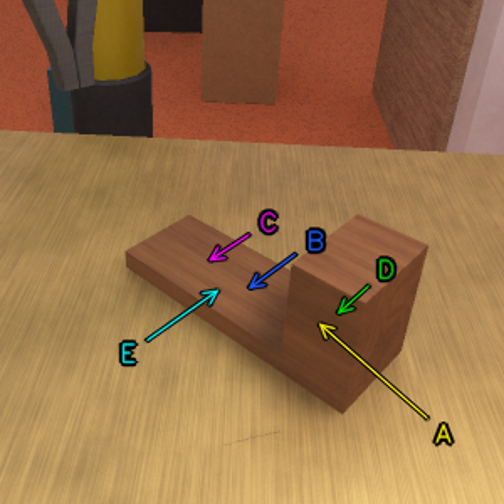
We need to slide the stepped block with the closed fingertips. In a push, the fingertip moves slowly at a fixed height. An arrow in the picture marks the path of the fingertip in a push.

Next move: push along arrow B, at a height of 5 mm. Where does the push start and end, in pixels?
From [295, 254] to [250, 287]

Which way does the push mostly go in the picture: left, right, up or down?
left

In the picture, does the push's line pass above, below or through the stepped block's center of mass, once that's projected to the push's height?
Above it

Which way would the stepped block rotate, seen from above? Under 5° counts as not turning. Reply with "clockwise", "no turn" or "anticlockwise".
anticlockwise
